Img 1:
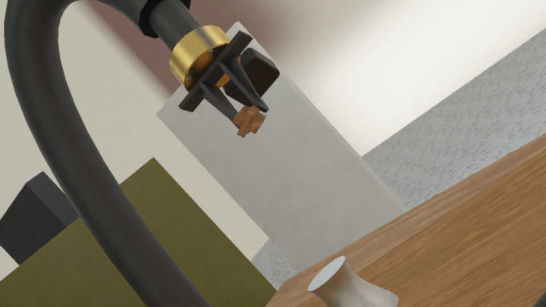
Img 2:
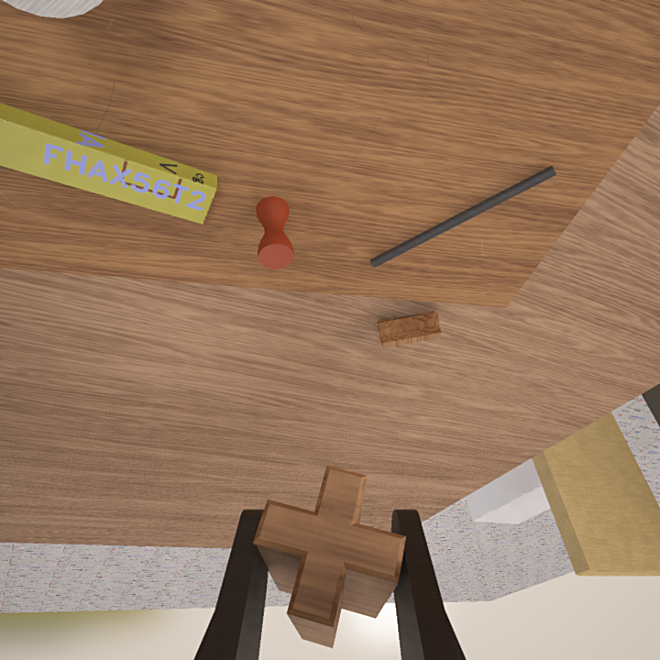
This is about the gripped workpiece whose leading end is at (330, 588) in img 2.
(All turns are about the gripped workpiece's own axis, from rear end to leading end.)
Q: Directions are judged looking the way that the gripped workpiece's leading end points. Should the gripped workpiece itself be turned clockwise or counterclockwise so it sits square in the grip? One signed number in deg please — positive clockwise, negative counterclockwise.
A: -15

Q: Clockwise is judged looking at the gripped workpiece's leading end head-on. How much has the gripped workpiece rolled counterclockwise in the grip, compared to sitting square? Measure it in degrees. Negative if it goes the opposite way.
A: 15

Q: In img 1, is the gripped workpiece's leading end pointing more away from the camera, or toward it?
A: Toward

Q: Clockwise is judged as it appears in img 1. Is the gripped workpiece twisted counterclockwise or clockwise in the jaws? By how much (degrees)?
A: 15° counterclockwise
